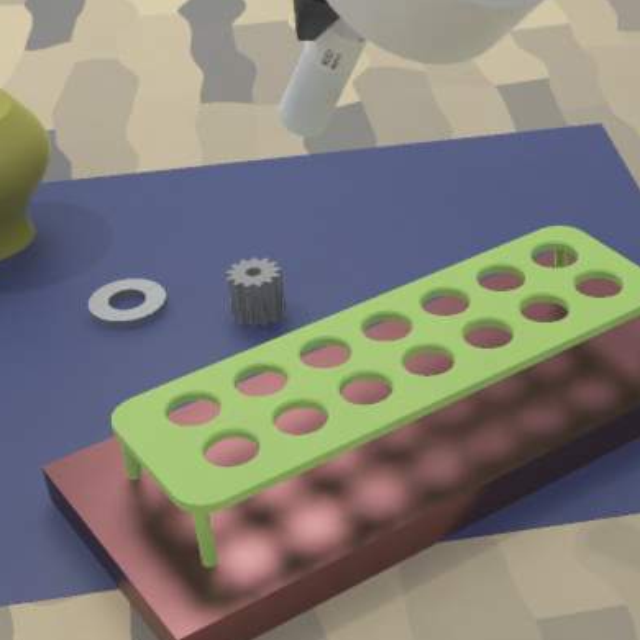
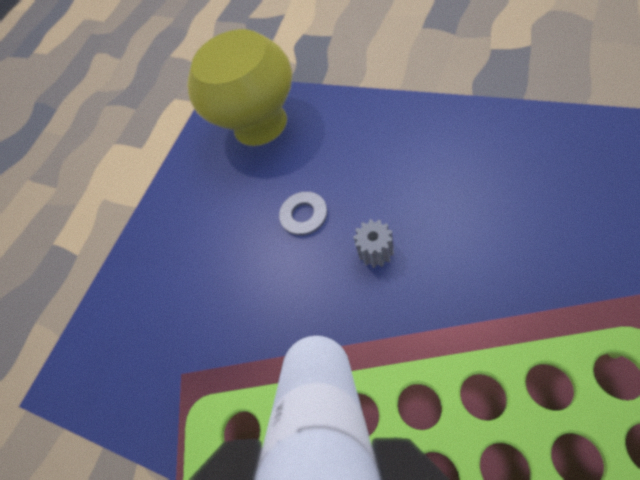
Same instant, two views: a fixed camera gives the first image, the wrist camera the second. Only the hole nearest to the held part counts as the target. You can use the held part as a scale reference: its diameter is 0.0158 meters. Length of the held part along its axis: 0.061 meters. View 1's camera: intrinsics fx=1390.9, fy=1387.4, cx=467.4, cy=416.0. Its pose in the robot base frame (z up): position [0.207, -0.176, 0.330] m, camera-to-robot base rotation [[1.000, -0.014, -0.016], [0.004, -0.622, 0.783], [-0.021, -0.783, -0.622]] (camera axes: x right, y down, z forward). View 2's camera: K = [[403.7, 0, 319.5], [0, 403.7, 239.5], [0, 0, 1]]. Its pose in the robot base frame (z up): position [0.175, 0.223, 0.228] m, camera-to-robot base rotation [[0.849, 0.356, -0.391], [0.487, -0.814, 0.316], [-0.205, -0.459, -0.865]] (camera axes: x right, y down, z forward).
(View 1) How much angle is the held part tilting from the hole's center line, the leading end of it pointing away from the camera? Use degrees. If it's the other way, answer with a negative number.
24

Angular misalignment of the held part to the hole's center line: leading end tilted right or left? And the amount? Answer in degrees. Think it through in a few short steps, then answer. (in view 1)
Leading end at [301, 119]
30 mm back along its center line: [330, 55]
If it were straight, that would be at [291, 28]
The difference has a component of 35.7 px right
At about 3.33 px/mm, that's 35.7 / 3.33 = 10.7 mm
Its rear end leans asin(10.7 / 30) = 21° that way, so its leading end points left
Answer: Left, 21 degrees

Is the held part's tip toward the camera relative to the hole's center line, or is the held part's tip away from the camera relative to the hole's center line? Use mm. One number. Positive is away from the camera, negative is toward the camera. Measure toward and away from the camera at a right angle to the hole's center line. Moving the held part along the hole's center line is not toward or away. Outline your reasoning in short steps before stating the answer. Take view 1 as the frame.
Leading end at [301, 119], hole at [325, 351]
Gap along the axis ≈ 88.4 mm
Pushed straight in, it lands at [324, 345]
Its miss has a component of 6.2 px away from the camera
Scale that way ≈ 1.62 px/mm
Offset = 6.2 / 1.62 = 3.8 mm
Answer: 3.8
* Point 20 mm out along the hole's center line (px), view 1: [320, 304]
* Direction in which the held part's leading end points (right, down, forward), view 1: [-0.39, 0.47, 0.79]
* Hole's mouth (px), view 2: [357, 415]
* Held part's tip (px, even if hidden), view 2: [316, 367]
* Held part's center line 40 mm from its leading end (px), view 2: [317, 465]
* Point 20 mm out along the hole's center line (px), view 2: [350, 410]
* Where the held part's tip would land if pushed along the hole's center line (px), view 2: [360, 406]

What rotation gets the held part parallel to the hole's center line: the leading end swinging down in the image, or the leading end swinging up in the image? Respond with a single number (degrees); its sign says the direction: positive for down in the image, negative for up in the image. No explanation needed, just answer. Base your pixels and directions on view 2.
29

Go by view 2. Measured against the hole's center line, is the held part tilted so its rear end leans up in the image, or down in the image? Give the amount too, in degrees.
Down, 29 degrees
